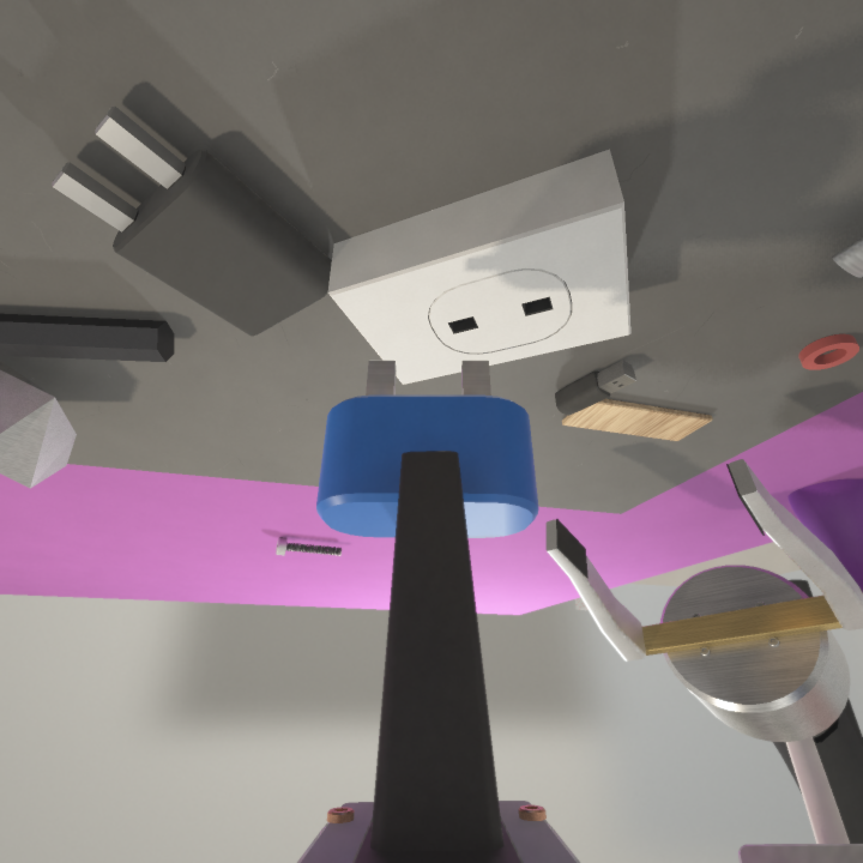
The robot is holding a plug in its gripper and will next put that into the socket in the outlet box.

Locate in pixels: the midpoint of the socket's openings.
(499, 316)

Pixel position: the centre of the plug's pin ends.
(428, 363)

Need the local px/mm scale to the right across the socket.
3.5

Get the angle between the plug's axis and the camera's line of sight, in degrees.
54 degrees

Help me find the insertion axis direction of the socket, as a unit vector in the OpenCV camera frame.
[0.00, -0.89, 0.47]

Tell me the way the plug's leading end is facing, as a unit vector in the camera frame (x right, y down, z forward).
[0.01, -0.88, 0.48]

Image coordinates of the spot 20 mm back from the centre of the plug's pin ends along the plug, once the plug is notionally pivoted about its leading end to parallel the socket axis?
(428, 438)

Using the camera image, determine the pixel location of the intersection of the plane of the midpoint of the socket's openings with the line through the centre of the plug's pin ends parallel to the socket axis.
(428, 280)

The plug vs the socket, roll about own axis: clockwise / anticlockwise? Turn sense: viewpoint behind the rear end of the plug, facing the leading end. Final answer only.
Clockwise

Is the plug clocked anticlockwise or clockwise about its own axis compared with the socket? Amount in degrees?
Clockwise, 21 degrees

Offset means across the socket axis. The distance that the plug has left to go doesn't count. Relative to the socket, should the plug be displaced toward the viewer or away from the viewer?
Away from the viewer

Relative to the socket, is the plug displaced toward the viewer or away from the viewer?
Toward the viewer

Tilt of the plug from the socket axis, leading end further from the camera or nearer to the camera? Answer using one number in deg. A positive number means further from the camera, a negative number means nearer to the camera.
+1

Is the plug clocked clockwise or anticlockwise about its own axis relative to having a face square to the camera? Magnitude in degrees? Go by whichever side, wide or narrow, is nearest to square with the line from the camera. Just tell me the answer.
Anticlockwise, 1 degree
